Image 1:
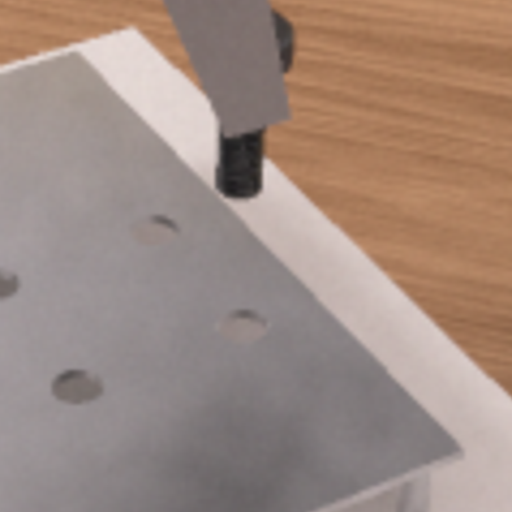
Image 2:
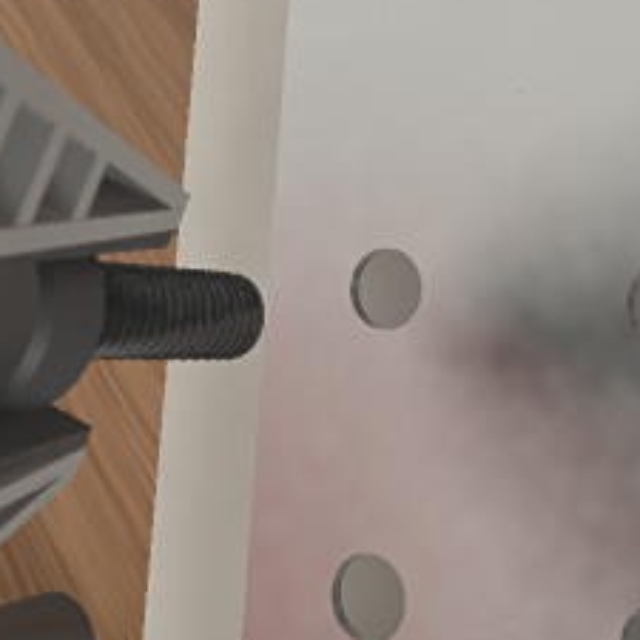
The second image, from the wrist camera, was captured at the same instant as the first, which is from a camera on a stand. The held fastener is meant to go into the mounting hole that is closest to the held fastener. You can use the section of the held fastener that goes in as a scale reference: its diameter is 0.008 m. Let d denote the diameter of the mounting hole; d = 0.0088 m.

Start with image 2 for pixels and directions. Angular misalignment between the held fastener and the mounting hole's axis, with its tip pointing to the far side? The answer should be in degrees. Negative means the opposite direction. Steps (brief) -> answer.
If it were straight, the held fastener would be seen about 35° from end-on
It's seen about 38° from end-on
Its back end leans 38 - 35 = 3° to the far side, so its tip points to the near side
=> -3

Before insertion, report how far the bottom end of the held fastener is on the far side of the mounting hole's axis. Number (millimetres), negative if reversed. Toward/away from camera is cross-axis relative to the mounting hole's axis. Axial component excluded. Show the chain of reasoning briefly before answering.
Image 2: tip at (232, 315), mounting hole at (385, 288)
Image 1: tip at (238, 187), mounting hole at (242, 326)
Let g be the gap along the axis, d the offset away from image 2's camera, and s the offset downward in image 2
s ≈ 3.6 mm
In image 2 it looks 13.7 mm out along the axis: 0.48 g + 0.88 d - 0.02 s = 13.7
In image 1 it looks 22.8 mm out along the axis: 0.77 g + 0.32 d + 0.54 s = 22.8
Solving: g = 26.6 mm, d = 1.1 mm
=> 1.1

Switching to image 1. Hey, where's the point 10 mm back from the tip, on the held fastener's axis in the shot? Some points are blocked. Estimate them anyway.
(241, 137)

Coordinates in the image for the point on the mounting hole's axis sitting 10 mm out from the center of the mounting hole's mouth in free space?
(242, 279)

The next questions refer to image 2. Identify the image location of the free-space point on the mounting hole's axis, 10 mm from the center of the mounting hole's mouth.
(337, 284)

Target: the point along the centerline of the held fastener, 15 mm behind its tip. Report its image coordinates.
(120, 311)

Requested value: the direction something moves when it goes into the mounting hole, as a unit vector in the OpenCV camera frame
[0.50, 0.21, 0.84]

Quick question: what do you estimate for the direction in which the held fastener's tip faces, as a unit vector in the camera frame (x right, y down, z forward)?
[0.54, 0.21, 0.81]

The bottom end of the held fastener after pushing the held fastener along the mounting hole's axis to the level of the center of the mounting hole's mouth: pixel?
(374, 322)

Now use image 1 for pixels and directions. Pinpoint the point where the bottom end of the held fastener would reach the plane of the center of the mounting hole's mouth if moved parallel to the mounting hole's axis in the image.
(237, 312)

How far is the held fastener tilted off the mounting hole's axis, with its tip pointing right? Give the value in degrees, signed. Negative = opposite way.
-2
